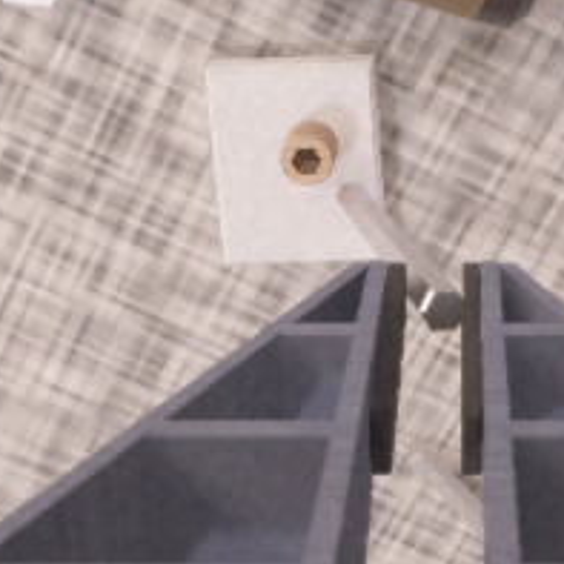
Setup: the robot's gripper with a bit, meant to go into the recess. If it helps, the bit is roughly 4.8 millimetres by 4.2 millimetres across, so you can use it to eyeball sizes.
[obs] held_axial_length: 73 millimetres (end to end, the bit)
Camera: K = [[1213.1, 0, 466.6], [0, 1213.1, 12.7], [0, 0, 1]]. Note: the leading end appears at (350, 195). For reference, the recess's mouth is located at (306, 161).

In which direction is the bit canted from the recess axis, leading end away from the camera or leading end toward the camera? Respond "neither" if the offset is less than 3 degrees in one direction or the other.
Away

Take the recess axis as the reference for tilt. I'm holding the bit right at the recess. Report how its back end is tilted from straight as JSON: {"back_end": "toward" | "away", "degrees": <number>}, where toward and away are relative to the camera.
{"back_end": "toward", "degrees": 18}

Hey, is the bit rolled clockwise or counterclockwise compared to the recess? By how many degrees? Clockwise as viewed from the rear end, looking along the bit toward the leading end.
Clockwise, 2 degrees

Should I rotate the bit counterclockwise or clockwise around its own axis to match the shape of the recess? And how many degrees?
Counterclockwise, 2 degrees

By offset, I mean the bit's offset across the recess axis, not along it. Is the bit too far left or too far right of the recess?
right

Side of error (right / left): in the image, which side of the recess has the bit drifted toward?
Right
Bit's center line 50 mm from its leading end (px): (404, 262)
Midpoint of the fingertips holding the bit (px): (434, 288)
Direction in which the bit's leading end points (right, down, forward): [-0.22, -0.01, 0.98]
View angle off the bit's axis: 11 degrees
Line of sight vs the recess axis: 24 degrees
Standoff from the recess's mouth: 10.0 mm
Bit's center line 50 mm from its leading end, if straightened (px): (309, 377)
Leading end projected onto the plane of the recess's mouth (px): (355, 169)
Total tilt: 20 degrees
